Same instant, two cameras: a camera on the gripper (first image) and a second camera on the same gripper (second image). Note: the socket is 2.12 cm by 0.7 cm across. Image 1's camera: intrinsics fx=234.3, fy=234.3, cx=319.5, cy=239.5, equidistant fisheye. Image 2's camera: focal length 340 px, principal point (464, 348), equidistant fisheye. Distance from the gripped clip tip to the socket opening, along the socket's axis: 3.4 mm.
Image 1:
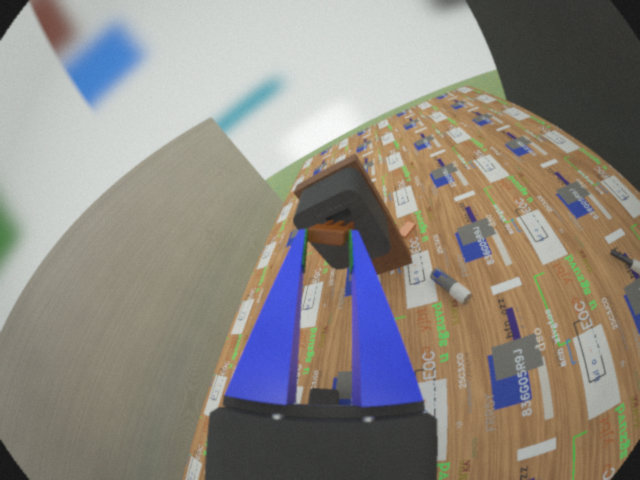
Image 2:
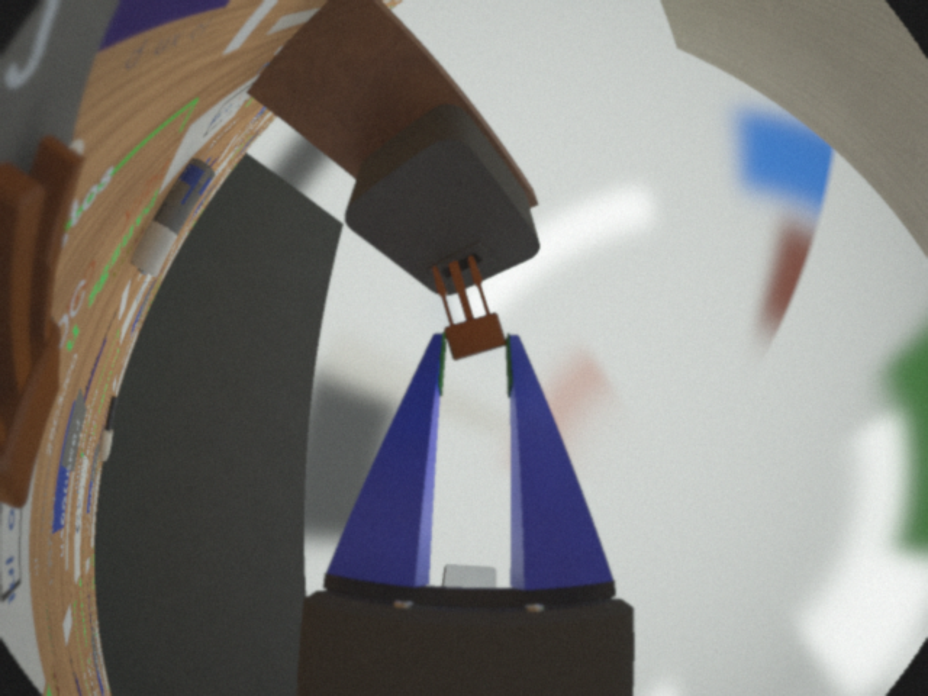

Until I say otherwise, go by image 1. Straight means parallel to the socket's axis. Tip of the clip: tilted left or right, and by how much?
Right by 14°
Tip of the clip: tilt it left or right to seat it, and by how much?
Left by 14°
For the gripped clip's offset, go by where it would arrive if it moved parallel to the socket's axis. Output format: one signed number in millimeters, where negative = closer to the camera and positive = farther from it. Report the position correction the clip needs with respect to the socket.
-5.5
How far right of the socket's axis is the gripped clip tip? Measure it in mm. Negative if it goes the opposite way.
3.6
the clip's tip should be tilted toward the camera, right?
yes
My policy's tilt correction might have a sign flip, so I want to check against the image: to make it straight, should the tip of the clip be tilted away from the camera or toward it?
The tip should be tilted toward the camera.
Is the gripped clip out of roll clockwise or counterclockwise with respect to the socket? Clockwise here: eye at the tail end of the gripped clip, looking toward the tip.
clockwise
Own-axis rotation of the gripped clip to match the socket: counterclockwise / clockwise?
counterclockwise
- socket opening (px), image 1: (338, 216)
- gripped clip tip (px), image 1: (342, 225)
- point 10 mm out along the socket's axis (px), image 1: (337, 224)
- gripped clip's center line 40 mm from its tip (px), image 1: (326, 236)
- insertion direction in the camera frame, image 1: [0.12, -0.67, 0.73]
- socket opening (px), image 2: (460, 266)
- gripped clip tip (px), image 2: (452, 263)
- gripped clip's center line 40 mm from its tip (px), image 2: (478, 348)
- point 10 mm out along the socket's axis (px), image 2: (461, 281)
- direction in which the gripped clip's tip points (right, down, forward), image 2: [-0.29, -0.96, 0.03]
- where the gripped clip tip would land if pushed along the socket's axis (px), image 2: (452, 258)
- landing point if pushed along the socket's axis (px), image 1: (342, 222)
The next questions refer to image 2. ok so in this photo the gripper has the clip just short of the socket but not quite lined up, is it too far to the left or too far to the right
too far to the left
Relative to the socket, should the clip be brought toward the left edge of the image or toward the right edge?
It should be brought toward the right edge.
